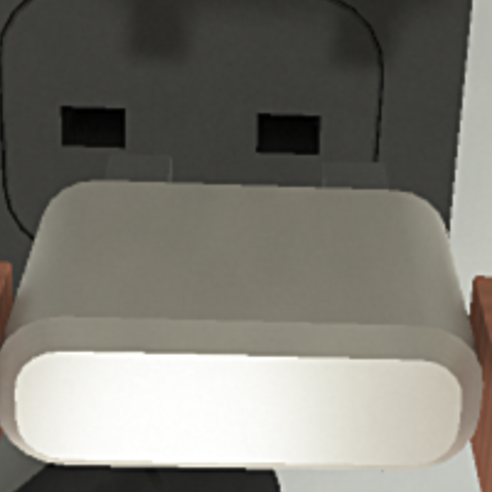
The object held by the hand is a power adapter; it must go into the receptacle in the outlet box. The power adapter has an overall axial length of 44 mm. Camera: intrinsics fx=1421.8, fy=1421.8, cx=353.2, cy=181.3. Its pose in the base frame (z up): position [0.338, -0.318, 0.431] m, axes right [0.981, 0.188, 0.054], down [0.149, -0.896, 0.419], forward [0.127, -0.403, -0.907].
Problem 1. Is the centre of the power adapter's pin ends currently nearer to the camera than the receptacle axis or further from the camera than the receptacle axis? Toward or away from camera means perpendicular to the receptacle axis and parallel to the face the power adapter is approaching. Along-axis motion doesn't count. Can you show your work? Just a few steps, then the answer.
Tip at (247, 173), receptacle at (191, 130)
Gap along the axis ≈ 13.8 mm
Pushed straight in, it lands at (249, 123)
Its miss has a component of 12.2 px nearer to the camera
Scale that way ≈ 8.15 px/mm
Offset = 12.2 / 8.15 = 1.5 mm
=> nearer
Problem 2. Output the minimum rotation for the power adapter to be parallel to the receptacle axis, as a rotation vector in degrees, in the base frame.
[0, 0, 0]
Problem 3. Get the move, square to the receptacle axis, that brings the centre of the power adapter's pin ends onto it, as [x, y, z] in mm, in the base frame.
[-6.3, -2.0, 0.0]
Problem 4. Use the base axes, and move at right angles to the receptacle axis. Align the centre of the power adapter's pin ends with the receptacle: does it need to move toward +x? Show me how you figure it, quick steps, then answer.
Move to the right ≈ -6.4 mm, along [1.00, 0.08, 0.00]
Move further from the camera ≈ 1.5 mm, along [0.08, -1.00, 0.00]
x: -6.4 × 1.0 + 1.5 × 0.08 = -6.3 mm
=> no
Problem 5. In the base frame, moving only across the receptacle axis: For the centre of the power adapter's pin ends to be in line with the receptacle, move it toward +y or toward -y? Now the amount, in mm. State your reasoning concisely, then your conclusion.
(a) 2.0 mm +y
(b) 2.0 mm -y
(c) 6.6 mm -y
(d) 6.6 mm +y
Move to the right ≈ -6.4 mm, along [1.00, 0.08, 0.00]
Move further from the camera ≈ 1.5 mm, along [0.08, -1.00, 0.00]
y: -6.4 × 0.08 + 1.5 × -1.0 = -2.0 mm
=> b
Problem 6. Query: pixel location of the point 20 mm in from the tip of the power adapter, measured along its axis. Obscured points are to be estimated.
(245, 263)
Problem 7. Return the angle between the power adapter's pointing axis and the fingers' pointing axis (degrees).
1
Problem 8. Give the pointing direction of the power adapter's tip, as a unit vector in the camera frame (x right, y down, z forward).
[-0.06, -0.41, 0.91]
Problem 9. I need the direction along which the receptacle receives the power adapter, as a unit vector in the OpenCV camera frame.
[-0.05, -0.42, 0.91]
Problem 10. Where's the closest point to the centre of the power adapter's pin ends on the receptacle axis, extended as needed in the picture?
(184, 182)
